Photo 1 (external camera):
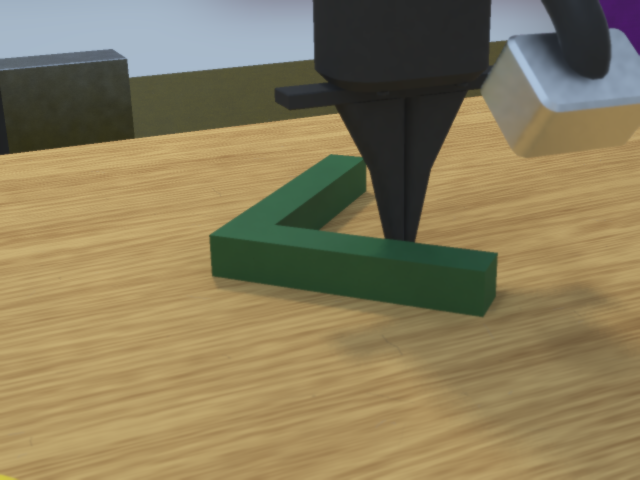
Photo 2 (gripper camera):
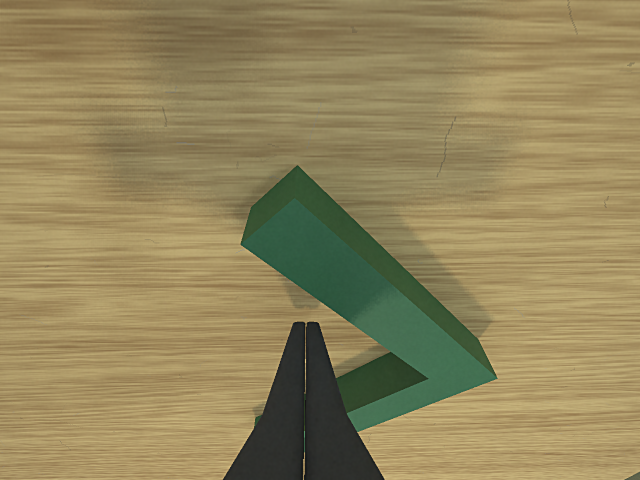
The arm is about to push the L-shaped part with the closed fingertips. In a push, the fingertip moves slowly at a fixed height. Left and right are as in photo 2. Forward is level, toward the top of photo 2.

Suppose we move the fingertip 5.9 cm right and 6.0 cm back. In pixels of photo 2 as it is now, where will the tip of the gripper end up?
(426, 399)

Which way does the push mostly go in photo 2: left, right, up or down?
right

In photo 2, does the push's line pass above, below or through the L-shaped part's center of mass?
Through it

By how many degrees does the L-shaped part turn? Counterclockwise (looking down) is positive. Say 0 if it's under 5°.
0
